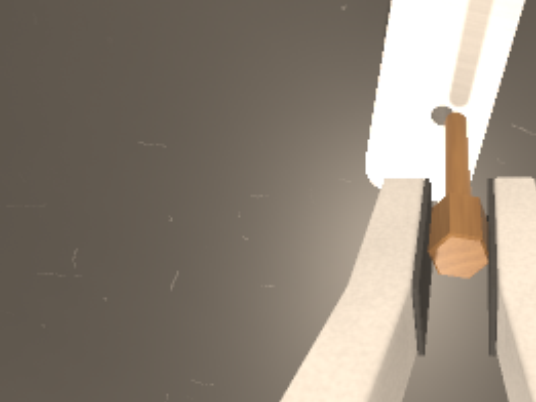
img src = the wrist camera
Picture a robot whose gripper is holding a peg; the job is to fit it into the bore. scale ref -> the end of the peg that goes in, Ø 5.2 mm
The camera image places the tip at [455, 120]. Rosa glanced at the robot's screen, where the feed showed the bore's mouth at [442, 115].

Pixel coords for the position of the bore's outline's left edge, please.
[431, 115]
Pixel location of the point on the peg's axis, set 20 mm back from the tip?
[457, 165]
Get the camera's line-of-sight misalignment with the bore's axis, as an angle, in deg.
29
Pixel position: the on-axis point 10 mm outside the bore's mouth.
[441, 136]
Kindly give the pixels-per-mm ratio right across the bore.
4.0
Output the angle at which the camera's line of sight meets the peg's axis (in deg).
29
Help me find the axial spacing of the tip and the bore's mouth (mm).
4
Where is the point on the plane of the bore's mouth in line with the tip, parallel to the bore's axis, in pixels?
[456, 113]
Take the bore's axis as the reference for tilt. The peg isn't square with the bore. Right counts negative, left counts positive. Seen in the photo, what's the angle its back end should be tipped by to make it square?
2°
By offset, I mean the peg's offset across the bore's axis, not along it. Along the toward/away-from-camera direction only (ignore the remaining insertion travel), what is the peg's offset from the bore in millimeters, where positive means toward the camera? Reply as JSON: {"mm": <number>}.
{"mm": 1}
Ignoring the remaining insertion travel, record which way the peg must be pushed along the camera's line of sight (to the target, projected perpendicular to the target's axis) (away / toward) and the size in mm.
Away, 1 mm
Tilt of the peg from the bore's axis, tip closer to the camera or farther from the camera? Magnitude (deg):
1° farther
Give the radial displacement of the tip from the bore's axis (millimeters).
3
